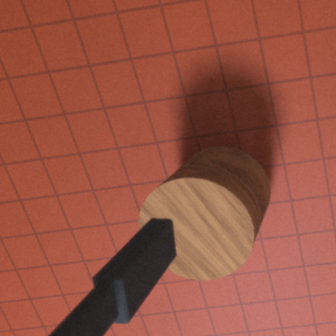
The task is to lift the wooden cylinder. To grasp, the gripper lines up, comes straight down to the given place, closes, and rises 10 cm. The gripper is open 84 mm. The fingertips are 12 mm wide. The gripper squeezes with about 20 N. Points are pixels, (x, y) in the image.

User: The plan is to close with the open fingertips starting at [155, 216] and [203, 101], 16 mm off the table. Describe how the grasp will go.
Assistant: A finger catches its edge, and pushes it aside.
